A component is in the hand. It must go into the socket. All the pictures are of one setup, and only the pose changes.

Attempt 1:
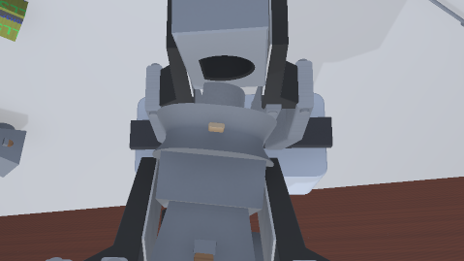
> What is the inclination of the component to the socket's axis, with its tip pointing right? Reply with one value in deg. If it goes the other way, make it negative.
5

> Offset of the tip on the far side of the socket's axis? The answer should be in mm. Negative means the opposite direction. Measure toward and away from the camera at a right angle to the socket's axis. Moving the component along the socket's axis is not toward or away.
1.7

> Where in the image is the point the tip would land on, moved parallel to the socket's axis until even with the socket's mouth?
(218, 70)

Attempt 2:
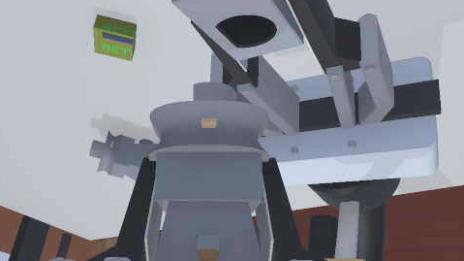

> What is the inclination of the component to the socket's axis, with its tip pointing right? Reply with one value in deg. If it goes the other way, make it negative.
0

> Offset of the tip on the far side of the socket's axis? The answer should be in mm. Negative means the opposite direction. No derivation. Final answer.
2.1

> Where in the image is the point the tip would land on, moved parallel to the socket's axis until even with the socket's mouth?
(209, 36)

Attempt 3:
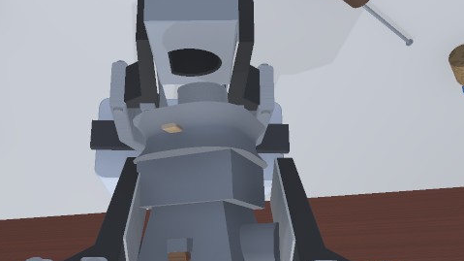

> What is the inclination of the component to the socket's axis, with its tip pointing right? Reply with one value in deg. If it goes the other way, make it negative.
-3

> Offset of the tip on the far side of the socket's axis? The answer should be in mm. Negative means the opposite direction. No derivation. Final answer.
0.1

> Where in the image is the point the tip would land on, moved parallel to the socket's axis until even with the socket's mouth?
(200, 63)

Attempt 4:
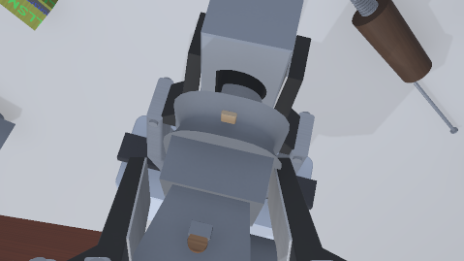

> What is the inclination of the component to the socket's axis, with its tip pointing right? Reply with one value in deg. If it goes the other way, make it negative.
0

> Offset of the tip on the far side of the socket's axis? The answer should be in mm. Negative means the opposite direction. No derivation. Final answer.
2.1

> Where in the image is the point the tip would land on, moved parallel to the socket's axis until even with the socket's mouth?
(238, 91)

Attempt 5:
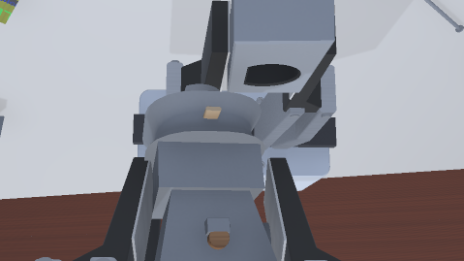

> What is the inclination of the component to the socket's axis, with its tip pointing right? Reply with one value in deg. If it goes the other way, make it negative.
-4

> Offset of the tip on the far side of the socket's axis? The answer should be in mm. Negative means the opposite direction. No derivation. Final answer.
9.7

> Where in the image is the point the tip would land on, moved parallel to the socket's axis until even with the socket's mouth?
(197, 85)

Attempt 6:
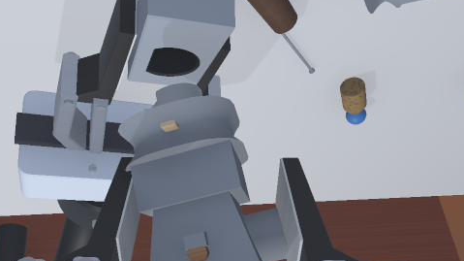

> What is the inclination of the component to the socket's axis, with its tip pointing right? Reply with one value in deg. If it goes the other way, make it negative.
-12

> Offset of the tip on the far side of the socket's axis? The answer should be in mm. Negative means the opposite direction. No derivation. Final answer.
-1.3

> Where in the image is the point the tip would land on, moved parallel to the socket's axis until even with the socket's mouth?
(175, 61)

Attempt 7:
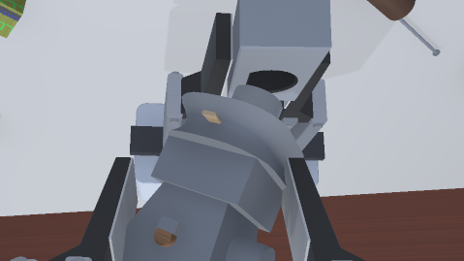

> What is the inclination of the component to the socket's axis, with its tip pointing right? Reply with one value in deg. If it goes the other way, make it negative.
22

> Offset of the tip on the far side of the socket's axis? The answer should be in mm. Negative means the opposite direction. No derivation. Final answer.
-6.5

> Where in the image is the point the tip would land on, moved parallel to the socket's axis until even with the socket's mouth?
(257, 76)
